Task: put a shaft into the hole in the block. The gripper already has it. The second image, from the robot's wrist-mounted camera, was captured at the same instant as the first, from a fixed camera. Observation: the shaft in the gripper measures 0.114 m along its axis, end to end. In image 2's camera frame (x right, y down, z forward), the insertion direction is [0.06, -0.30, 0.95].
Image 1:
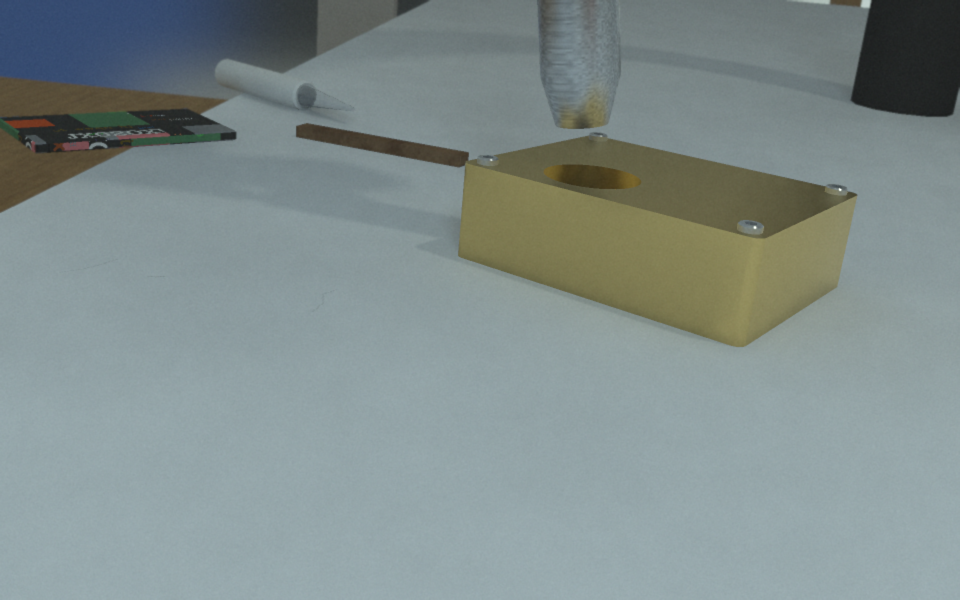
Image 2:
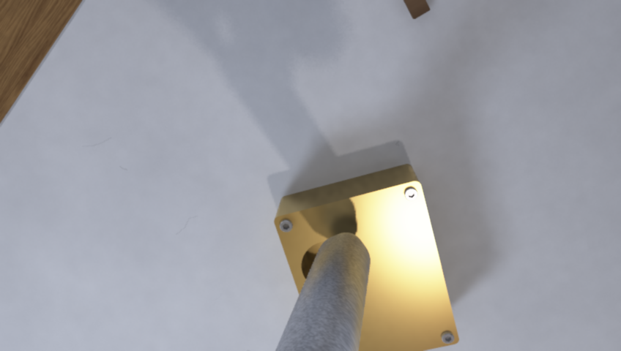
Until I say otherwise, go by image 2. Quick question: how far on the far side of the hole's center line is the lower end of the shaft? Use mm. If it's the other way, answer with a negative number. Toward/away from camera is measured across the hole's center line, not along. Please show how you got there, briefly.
Image 2: leading end at (346, 248), hole at (329, 266)
Image 1: leading end at (581, 123), hole at (592, 176)
Let g be the gap along the axis, d the offset away from image 2's camera, and s the offset to the right in image 2
s ≈ 8.3 mm
In image 2 it looks -8.7 mm out along the axis: 0.48 g + 0.88 d - 0.03 s = -8.7
In image 1 it looks 15.3 mm out along the axis: 0.97 g - 0.16 d + 0.16 s = 15.3
Solving: g = 11.8 mm, d = -16.0 mm
Answer: -16.0
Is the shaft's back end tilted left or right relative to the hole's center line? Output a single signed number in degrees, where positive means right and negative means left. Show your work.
Leading end at (346, 248)
50 mm back along its center line: (333, 296)
If it were straight, that would be at (348, 308)
The difference has a component of 15.3 px left
At about 2.68 px/mm, that's 15.3 / 2.68 = 5.7 mm
Its back end leans asin(5.7 / 50) = 7° that way, so its leading end points right
Answer: -7
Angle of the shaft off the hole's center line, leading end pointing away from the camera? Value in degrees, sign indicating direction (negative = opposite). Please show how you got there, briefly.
Leading end at (346, 248)
50 mm back along its center line: (333, 296)
If it were straight, that would be at (348, 308)
The difference has a component of 10.8 px towards the camera
At about 2.33 px/mm, that's 10.8 / 2.33 = 4.6 mm
Its back end leans asin(4.6 / 50) = 5° that way, so its leading end points away from the camera
Answer: 5
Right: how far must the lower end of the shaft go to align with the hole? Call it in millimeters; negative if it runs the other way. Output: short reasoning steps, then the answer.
Leading end at (346, 248), hole at (329, 266)
Gap along the axis ≈ 11.7 mm
Pushed straight in, it lands at (346, 238)
Its miss has a component of 16.6 px right
Scale that way ≈ 2.01 px/mm
Offset = 16.6 / 2.01 = 8.3 mm
Answer: -8.3
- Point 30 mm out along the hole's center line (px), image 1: (605, 71)
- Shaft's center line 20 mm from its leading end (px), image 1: (579, 56)
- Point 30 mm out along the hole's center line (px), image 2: (328, 299)
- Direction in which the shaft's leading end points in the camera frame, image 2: [0.18, -0.21, 0.96]
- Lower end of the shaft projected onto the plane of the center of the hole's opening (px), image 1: (577, 161)
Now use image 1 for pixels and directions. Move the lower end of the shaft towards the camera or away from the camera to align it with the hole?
Towards
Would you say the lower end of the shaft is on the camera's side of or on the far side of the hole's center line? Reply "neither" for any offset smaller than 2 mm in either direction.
Far side
